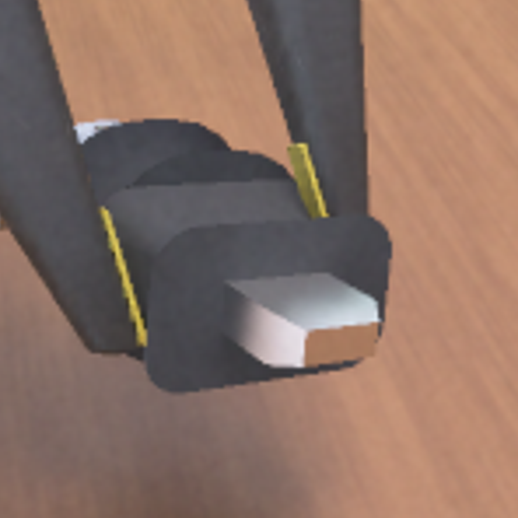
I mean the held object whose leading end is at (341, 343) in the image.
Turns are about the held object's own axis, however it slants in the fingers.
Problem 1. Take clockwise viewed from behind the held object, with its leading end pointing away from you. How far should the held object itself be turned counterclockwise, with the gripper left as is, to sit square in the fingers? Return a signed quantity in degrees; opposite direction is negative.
-16

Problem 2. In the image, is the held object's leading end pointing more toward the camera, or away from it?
toward

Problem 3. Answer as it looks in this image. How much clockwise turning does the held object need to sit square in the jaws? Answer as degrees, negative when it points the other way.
-16
